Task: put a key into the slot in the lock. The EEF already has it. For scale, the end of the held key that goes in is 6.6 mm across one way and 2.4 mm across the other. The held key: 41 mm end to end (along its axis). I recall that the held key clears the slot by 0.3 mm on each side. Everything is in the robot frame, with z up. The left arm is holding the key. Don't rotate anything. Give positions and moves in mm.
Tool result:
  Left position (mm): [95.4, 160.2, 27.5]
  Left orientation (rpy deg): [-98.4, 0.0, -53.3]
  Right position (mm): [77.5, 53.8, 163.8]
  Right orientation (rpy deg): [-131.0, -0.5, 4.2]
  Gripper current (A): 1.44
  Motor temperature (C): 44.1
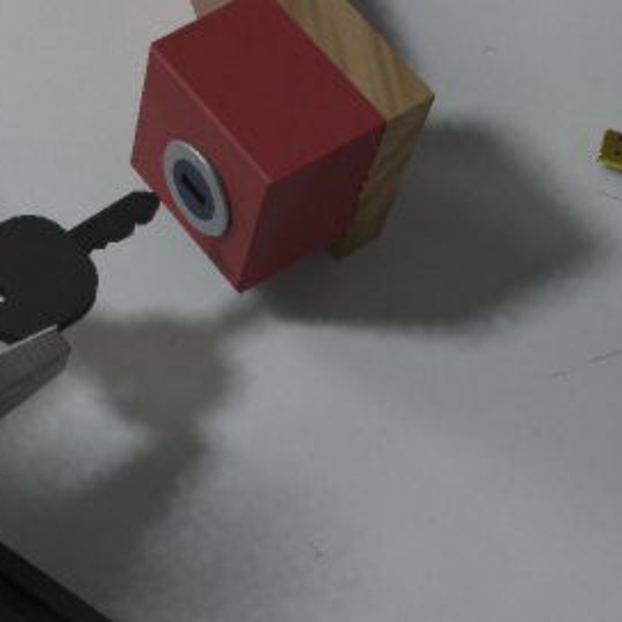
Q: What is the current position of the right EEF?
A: [77.5, 53.8, 163.8]
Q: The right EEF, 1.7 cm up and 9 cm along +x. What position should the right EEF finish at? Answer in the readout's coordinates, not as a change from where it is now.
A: [167.5, 53.8, 180.8]
